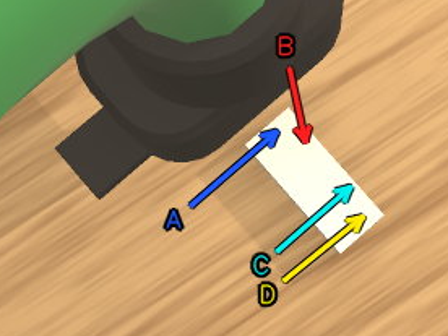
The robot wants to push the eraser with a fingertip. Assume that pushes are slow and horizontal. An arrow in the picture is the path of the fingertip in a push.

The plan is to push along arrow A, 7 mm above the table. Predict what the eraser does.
It slides, and turns clockwise by about 30° (seen from above).
